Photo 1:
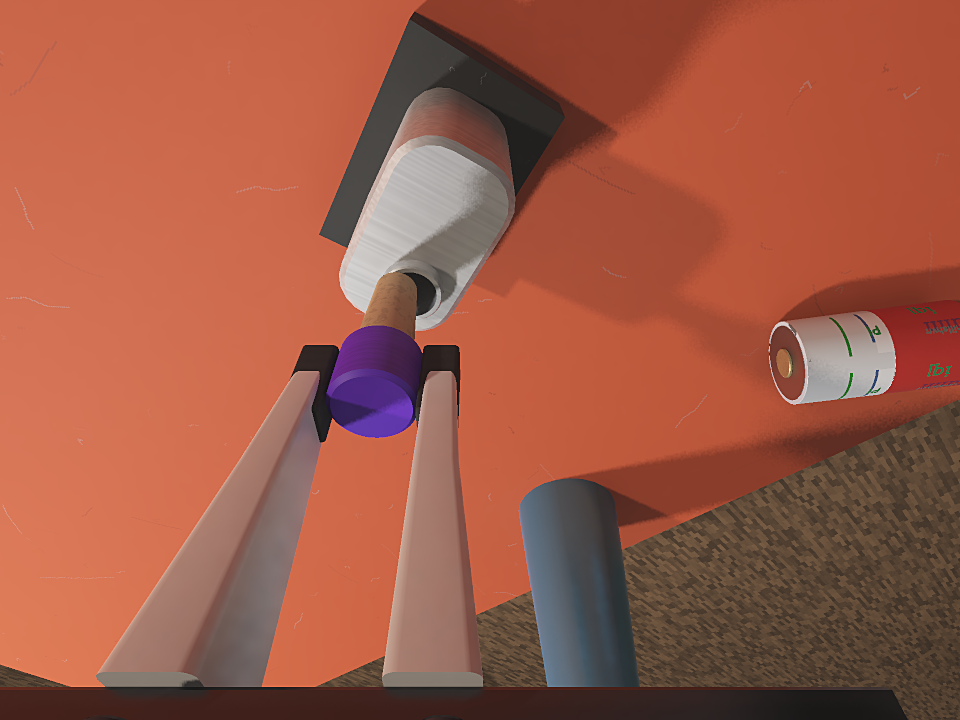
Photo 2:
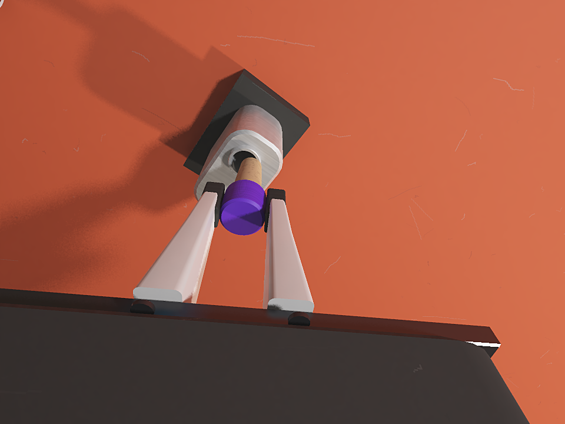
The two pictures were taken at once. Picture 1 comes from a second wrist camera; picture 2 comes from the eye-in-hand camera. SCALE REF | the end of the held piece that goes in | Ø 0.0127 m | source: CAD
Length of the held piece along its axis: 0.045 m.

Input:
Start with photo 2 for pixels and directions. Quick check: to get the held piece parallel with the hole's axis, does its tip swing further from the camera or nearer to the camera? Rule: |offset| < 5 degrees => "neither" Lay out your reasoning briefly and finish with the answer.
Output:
If it were straight, the held piece would be seen about 26° from end-on
It's seen about 27° from end-on
Its rear end leans 27 - 26 = 1° further from the camera, so its tip points nearer to the camera
Final answer: neither
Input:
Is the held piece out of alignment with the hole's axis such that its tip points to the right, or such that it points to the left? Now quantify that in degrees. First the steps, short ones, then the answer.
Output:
Tip at (251, 167)
30 mm back along its center line: (245, 198)
If it were straight, that would be at (246, 197)
The difference has a component of 0.4 px to the left
At about 2.39 px/mm, that's 0.4 / 2.39 = 0.2 mm
Its rear end leans asin(0.2 / 30) = 0° that way
Final answer: 0 degrees
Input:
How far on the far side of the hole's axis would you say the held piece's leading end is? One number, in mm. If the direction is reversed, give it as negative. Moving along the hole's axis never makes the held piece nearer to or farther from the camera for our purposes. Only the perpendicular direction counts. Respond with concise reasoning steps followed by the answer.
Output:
Photo 2: tip at (251, 167), hole at (244, 163)
Photo 1: tip at (396, 290), hole at (411, 294)
Let g be the gap along the axis, d the offset away from photo 2's camera, and s the offset to the right in photo 2
s ≈ 3.7 mm
In photo 2 it looks 1.1 mm out along the axis: 0.43 g + 0.9 d - 0.02 s = 1.1
In photo 1 it looks -0.4 mm out along the axis: 0.54 g - 0.84 d + 0.11 s = -0.4
Solving: g = 0.3 mm, d = 1.2 mm
Final answer: +1.2
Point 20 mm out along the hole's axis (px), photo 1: (403, 341)
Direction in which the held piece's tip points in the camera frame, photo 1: [-0.01, -0.60, 0.80]
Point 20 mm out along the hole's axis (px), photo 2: (240, 182)
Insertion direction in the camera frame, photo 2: [-0.01, -0.54, 0.84]
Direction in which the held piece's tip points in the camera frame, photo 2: [0.00, -0.56, 0.83]
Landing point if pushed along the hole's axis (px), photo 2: (251, 166)
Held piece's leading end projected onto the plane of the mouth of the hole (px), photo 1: (396, 289)
